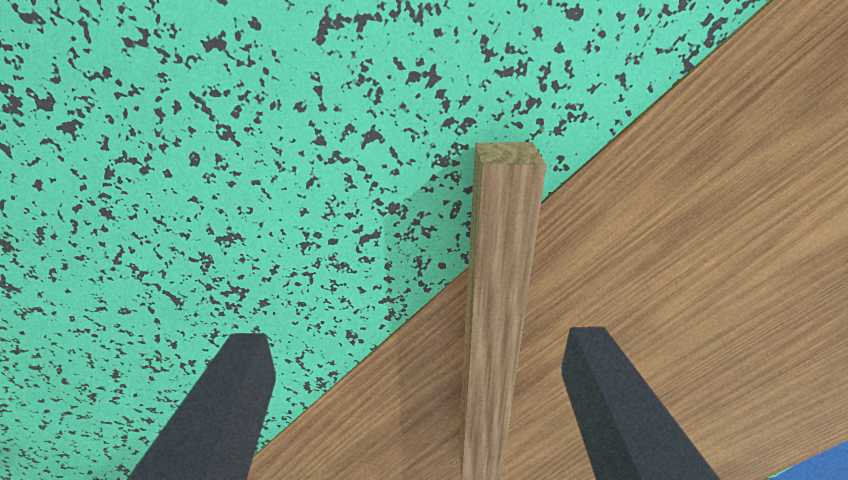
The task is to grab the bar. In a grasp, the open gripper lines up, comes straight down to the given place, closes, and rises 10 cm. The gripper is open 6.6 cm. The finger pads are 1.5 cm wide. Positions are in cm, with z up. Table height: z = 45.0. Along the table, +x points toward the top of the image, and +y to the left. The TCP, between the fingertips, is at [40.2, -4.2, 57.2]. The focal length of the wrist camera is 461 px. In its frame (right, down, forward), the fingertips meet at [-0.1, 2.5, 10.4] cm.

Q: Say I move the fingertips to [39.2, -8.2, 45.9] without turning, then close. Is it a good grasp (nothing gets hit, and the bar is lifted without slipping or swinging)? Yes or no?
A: Yes

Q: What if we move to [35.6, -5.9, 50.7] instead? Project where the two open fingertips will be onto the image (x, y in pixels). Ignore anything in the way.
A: [377, 314] and [542, 311]

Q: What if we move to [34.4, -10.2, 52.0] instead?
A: [488, 358] and [658, 355]

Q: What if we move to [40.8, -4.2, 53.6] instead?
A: [300, 244] and [533, 240]

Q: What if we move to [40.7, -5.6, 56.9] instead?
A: [335, 326] and [627, 321]
